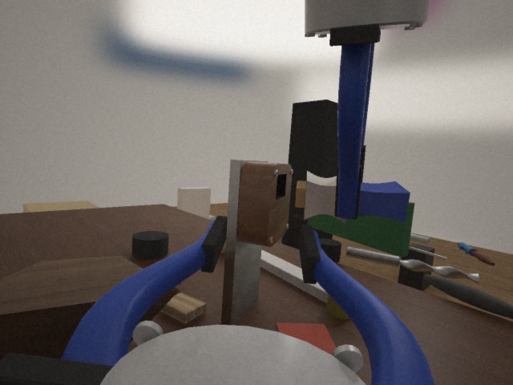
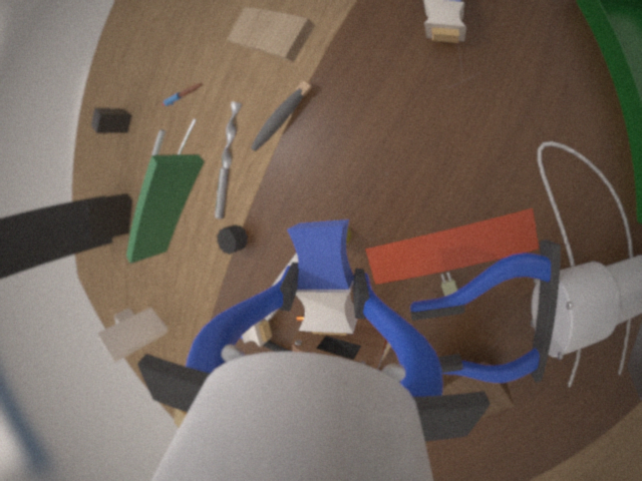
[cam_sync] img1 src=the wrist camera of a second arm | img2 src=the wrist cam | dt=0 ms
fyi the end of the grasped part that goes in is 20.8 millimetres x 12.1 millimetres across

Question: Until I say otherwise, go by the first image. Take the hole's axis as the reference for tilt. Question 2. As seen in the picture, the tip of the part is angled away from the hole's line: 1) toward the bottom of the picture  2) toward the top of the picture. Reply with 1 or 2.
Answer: 1
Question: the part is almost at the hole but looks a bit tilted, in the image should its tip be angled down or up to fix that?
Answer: its tip should be angled up.
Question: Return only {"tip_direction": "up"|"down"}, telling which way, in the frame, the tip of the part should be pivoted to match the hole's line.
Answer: {"tip_direction": "up"}
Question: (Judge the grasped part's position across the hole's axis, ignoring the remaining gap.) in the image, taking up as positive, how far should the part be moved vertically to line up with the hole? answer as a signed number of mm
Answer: +3.6 mm
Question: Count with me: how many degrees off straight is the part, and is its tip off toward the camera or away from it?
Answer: 10 degrees, toward the camera.
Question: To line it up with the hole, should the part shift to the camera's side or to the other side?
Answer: the camera's side
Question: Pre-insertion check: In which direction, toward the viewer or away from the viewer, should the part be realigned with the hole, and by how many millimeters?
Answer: Toward the viewer, 7.7 mm
